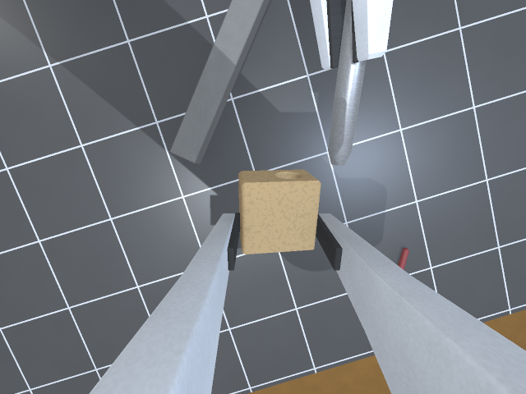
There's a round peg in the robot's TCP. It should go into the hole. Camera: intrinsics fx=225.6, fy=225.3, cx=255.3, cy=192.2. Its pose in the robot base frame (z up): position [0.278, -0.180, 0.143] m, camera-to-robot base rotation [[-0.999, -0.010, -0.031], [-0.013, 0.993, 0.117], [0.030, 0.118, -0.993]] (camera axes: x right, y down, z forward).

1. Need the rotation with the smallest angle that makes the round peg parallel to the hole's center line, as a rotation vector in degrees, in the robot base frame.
[1, 0, 0]

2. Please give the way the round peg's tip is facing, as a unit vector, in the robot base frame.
[-0.01, 0.97, -0.24]

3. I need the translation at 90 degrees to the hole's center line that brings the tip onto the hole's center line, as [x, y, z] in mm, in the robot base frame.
[27.1, 2.5, 9.3]

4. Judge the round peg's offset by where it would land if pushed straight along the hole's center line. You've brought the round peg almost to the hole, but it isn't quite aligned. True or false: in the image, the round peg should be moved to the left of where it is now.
True

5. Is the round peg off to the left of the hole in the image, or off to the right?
It's off to the right.

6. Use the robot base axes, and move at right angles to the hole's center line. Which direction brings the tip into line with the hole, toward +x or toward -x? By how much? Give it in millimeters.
27 mm +x

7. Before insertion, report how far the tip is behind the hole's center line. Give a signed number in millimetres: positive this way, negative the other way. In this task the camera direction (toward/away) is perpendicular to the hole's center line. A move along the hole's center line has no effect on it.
17

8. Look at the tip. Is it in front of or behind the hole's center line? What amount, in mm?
17 mm behind

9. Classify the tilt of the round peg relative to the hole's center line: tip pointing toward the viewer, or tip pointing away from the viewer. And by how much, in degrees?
1° away

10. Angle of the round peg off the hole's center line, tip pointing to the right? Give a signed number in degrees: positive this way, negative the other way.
-1

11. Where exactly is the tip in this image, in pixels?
[337, 164]

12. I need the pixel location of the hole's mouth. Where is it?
[288, 175]

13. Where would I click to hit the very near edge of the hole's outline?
[286, 178]

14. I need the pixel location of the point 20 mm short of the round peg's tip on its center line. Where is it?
[343, 124]

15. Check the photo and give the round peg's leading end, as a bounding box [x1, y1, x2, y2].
[330, 162, 344, 165]

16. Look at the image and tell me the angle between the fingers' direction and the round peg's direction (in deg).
13

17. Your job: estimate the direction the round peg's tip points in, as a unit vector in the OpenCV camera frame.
[-0.01, 0.94, 0.35]

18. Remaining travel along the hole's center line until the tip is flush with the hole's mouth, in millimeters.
3 mm

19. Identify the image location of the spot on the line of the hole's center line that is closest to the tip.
[289, 168]

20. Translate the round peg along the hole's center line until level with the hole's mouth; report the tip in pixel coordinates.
[336, 170]
